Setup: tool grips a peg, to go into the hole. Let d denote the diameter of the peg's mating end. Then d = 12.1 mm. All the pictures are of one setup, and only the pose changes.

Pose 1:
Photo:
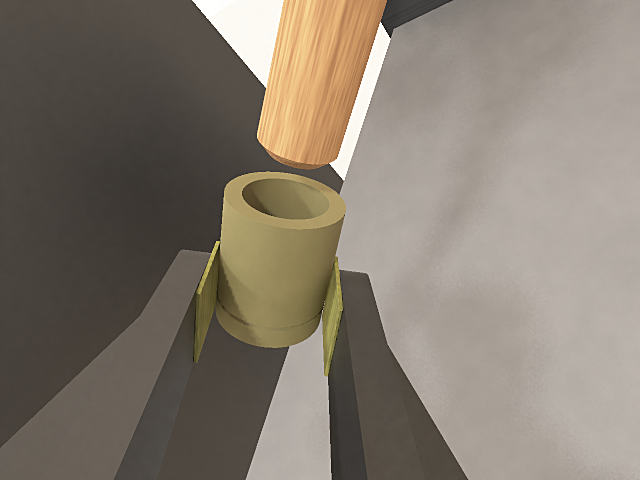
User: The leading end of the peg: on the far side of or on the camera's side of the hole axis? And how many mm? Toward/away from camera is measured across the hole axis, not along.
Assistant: 1.6 mm to the camera's side
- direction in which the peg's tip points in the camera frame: [-0.26, 0.79, 0.55]

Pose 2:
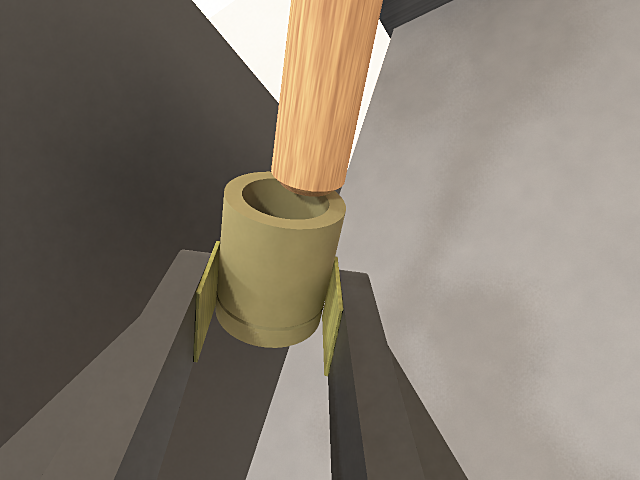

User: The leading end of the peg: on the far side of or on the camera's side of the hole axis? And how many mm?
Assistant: 3.5 mm to the far side
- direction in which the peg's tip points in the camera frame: [-0.16, 0.84, 0.51]

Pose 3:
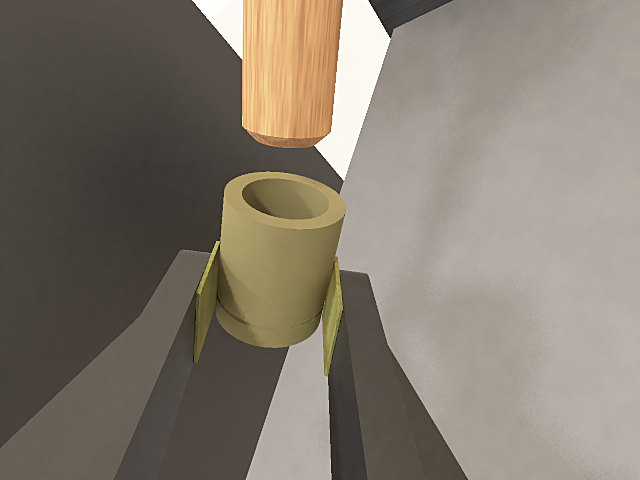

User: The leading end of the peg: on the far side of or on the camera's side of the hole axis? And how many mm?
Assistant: 4.5 mm to the camera's side
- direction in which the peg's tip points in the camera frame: [-0.08, 0.89, 0.44]

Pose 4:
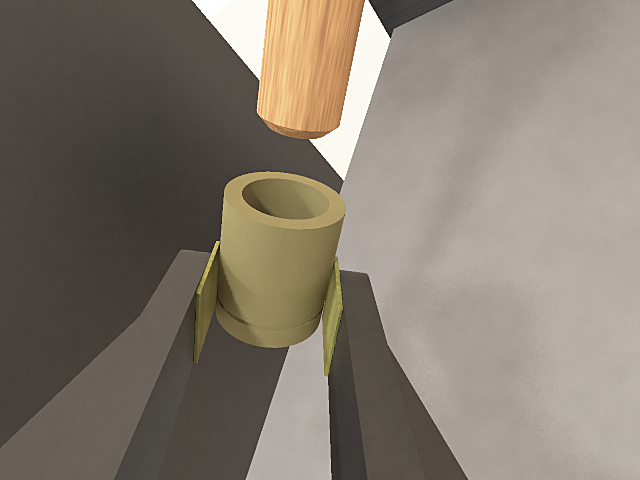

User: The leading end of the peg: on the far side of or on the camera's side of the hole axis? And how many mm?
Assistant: 0.0 mm
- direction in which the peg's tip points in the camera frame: [-0.18, 0.84, 0.51]

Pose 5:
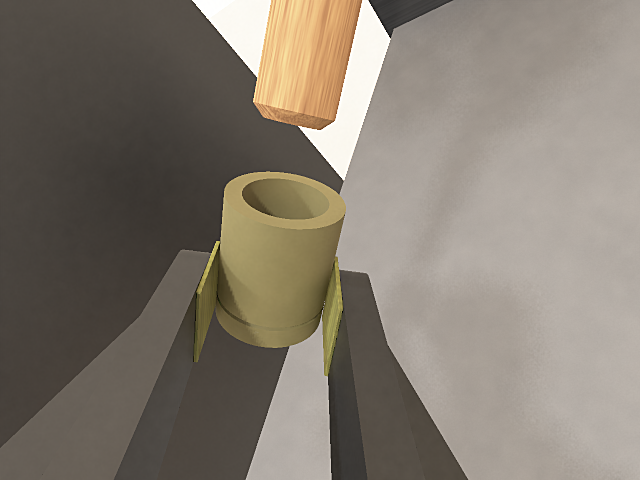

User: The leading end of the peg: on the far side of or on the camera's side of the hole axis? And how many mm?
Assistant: 0.2 mm to the far side
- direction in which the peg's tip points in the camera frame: [-0.22, 0.94, 0.26]

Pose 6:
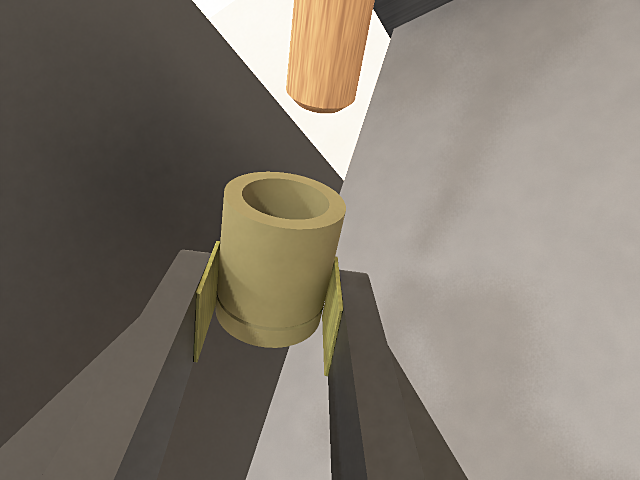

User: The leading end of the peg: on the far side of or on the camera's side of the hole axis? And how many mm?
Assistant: 15.6 mm to the far side
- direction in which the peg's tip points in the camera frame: [-0.14, 0.75, 0.65]

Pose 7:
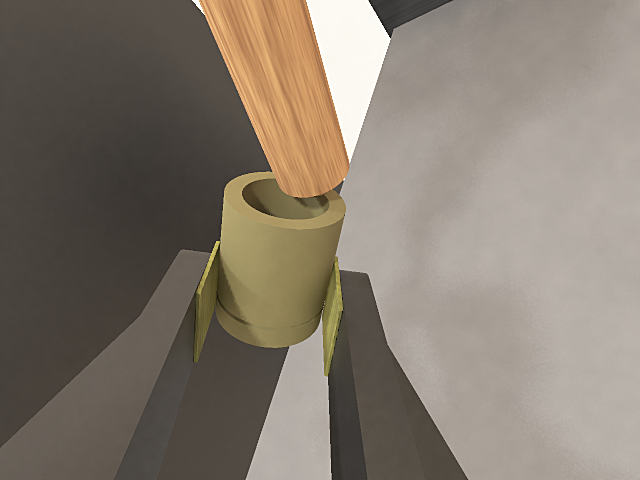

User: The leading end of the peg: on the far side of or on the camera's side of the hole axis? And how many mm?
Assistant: 4.0 mm to the far side
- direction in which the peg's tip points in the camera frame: [0.25, 0.65, 0.72]

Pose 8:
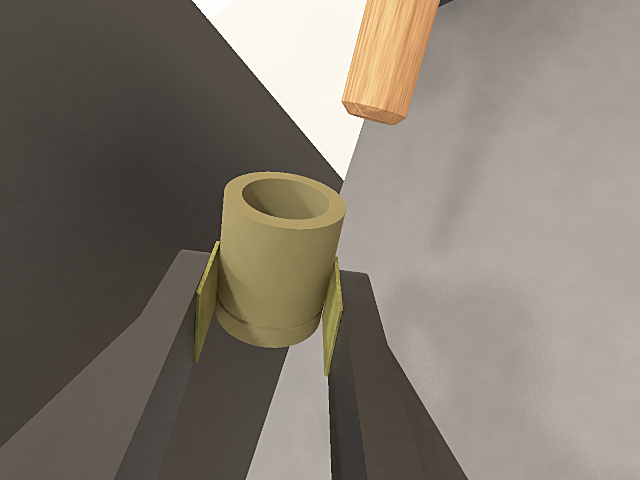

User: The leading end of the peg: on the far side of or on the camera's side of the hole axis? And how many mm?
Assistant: 17.5 mm to the far side
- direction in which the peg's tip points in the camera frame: [-0.25, 0.94, 0.22]
